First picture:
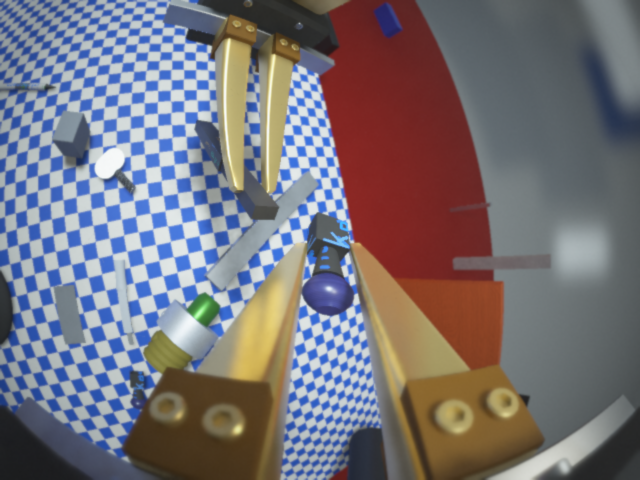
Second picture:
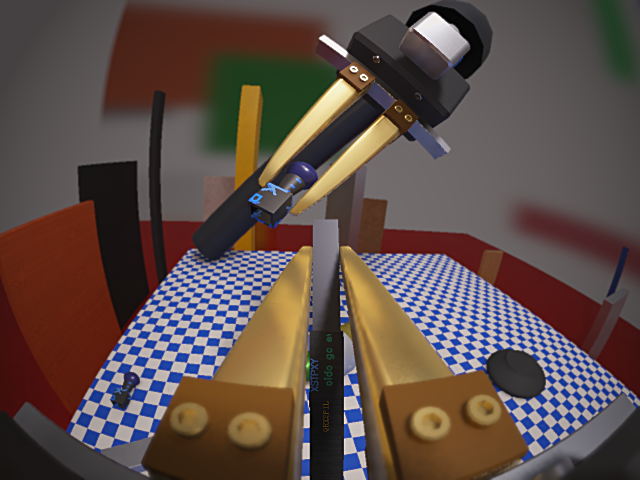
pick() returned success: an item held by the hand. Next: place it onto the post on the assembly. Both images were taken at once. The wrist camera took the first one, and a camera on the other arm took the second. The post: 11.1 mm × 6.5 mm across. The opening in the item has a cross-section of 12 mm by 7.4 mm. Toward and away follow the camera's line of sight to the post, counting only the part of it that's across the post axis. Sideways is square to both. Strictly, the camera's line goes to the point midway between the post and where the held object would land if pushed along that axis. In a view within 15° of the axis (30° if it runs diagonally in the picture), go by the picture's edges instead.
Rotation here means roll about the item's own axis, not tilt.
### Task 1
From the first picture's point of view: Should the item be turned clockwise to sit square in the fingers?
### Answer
No

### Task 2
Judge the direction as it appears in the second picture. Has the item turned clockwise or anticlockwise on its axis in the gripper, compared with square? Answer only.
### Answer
Anticlockwise
